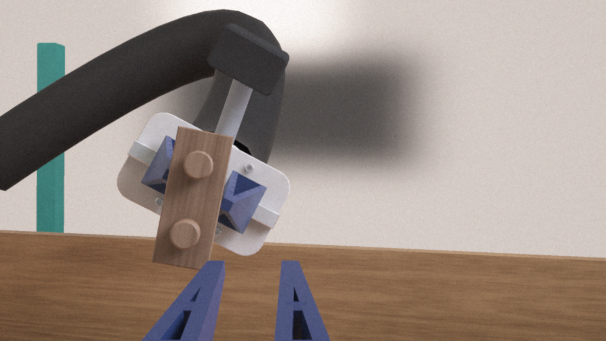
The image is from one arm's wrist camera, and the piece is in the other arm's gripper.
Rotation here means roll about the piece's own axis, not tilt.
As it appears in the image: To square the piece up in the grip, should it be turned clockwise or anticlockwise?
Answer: clockwise
